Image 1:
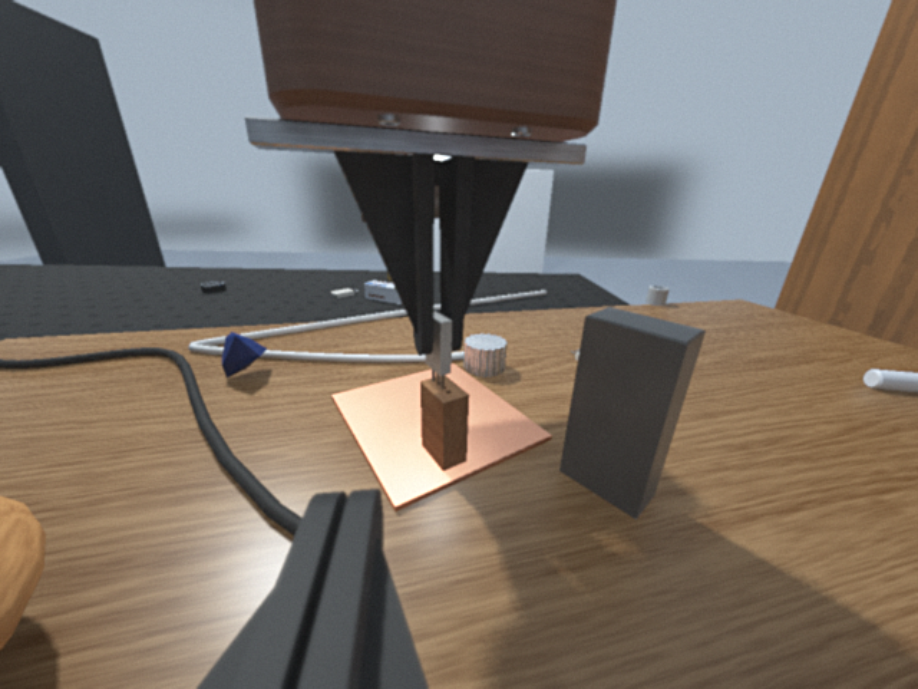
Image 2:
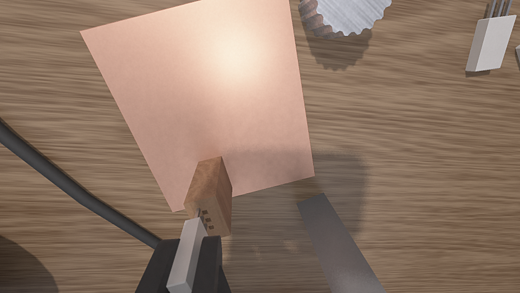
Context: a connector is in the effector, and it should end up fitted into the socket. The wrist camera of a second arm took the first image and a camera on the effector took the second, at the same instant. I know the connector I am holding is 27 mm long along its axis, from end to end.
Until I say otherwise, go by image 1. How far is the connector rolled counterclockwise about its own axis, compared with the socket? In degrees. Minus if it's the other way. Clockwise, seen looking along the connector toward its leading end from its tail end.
0.0

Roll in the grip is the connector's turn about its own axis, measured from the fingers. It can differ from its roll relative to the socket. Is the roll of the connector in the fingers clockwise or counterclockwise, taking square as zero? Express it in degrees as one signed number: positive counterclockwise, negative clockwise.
13.3

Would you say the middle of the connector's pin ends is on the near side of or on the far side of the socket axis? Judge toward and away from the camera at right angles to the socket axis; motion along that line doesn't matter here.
far side

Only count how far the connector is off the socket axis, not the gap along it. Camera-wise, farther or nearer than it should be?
Farther
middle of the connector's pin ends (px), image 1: [437, 384]
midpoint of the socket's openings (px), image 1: [443, 387]
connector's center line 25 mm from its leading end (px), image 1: [438, 322]
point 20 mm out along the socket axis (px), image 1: [444, 338]
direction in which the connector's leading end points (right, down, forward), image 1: [-0.03, 0.92, 0.39]
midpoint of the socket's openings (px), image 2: [208, 220]
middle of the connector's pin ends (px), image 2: [202, 217]
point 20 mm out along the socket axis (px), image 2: [198, 274]
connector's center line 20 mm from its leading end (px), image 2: [191, 271]
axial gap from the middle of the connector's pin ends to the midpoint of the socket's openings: 0.5 mm
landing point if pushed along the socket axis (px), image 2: [202, 216]
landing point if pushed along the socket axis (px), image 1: [437, 385]

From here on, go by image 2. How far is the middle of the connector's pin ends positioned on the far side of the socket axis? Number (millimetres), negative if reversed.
-1.6

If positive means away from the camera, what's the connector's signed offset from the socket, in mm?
-1.6 mm
